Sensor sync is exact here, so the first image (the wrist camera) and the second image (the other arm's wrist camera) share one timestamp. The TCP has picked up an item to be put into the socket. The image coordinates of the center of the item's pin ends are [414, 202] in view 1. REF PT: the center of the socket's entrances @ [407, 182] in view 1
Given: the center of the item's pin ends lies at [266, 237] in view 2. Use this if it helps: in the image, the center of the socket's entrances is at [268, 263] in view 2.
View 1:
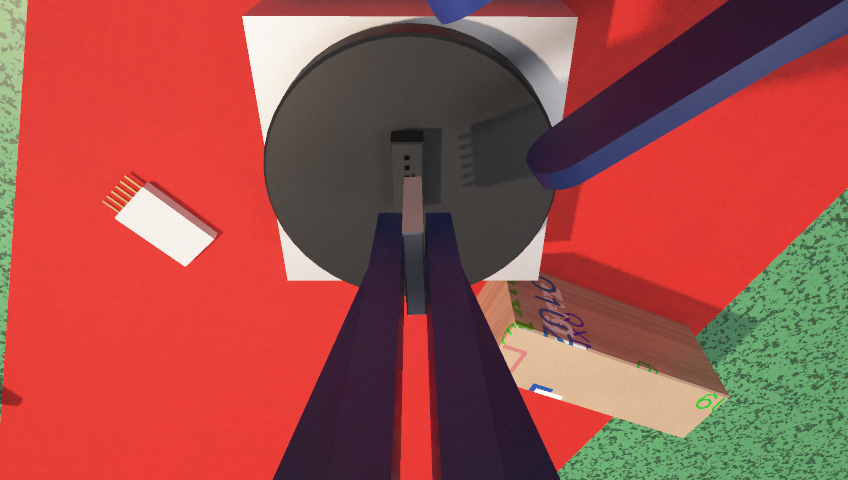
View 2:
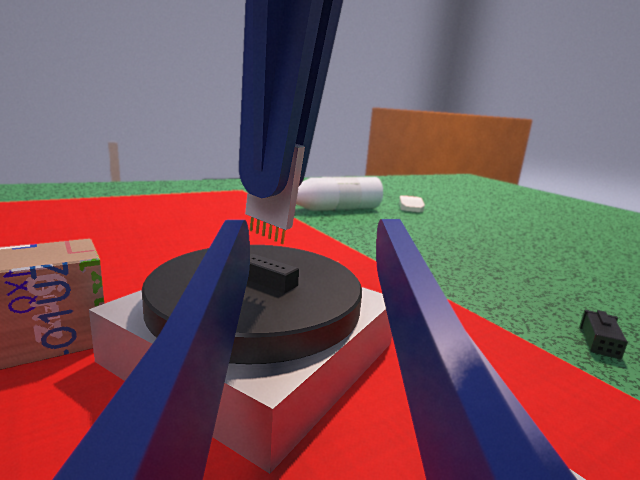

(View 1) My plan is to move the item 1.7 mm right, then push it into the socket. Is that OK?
No. That move goes the wrong way. Tilt the item's rear end 7° away from the camera, pivoting on its tip. Twist it 2° clockwise, as seen from its rear end. Move the item 1.7 mm left. Then guide it straight in.

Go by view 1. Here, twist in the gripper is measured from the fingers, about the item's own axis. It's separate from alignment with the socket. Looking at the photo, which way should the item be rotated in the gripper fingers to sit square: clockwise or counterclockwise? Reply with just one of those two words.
clockwise

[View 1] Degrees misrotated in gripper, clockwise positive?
-2°
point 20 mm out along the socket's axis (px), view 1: [405, 229]
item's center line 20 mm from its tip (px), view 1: [414, 244]
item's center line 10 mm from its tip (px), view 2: [270, 208]
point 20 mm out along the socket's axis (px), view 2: [270, 204]
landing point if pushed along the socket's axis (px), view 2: [265, 264]
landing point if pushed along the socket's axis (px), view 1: [414, 181]
